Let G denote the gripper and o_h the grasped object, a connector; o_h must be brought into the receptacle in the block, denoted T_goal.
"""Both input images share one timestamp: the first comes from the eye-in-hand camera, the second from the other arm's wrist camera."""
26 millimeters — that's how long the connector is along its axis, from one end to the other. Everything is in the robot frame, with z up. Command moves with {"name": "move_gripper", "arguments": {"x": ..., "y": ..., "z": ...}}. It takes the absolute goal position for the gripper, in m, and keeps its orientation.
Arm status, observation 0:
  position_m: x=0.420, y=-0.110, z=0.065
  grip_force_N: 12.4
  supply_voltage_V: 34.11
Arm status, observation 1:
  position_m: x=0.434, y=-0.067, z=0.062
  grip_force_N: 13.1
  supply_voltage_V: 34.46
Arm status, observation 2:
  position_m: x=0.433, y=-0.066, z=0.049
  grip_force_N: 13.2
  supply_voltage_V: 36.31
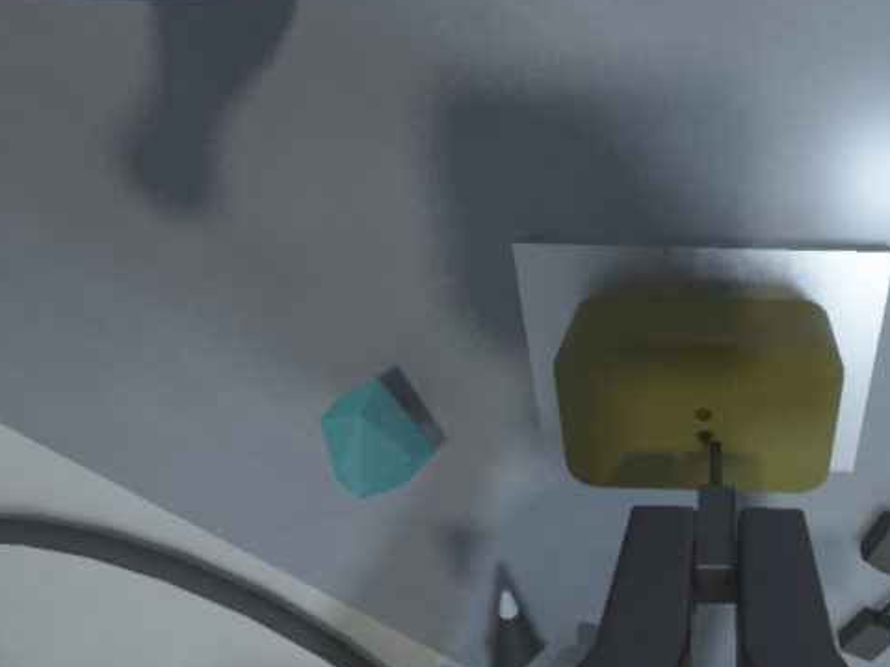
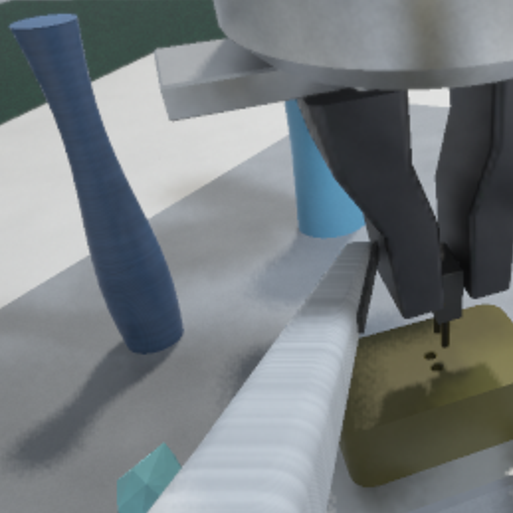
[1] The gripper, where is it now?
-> x=0.433, y=-0.066, z=0.049
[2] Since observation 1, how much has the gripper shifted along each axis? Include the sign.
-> x=-0.001, y=0.001, z=-0.013
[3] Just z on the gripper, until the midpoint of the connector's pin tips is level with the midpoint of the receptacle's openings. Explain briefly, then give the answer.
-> Now at x=0.433, y=-0.066, z=0.049
Move by x=0.000, y=0.000, z=-0.007
x: 0.433 + 0.000 = 0.433
y: -0.066 + 0.000 = -0.066
z: 0.049 - 0.007 = 0.042
So: {"name": "move_gripper", "arguments": {"x": 0.433, "y": -0.066, "z": 0.042}}
